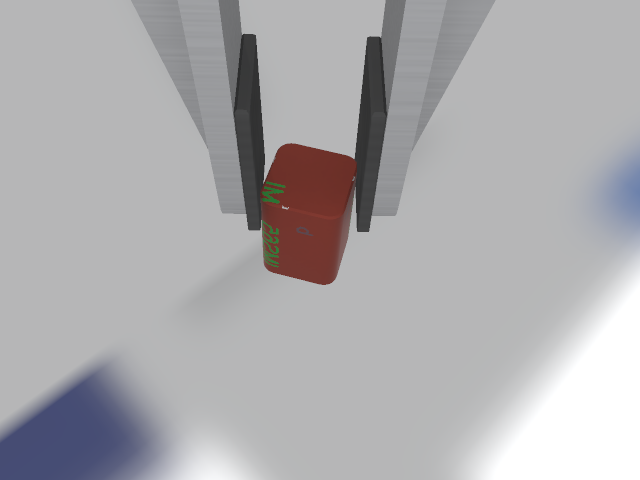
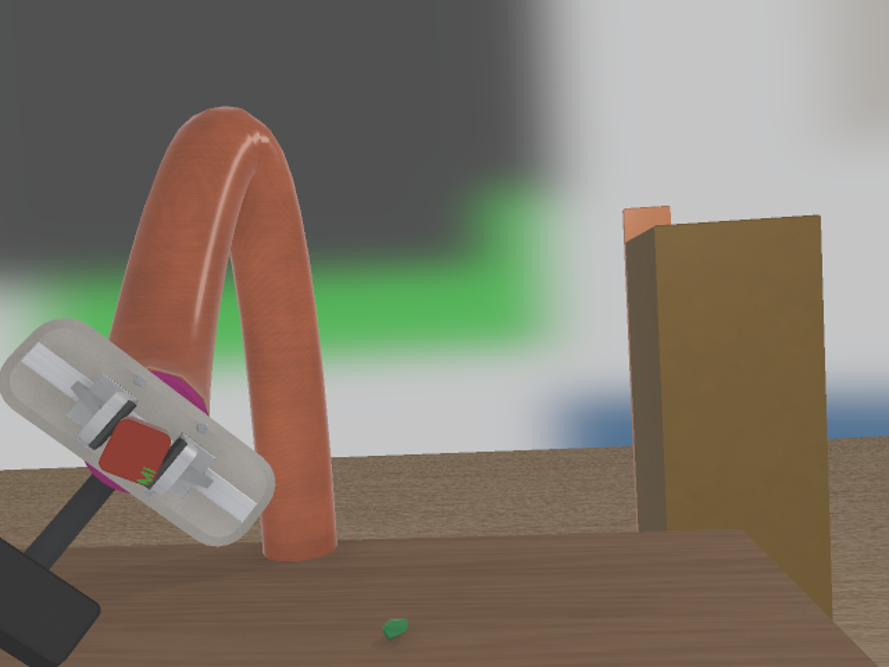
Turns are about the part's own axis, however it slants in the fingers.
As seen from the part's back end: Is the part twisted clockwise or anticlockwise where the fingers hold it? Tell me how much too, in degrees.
15° clockwise
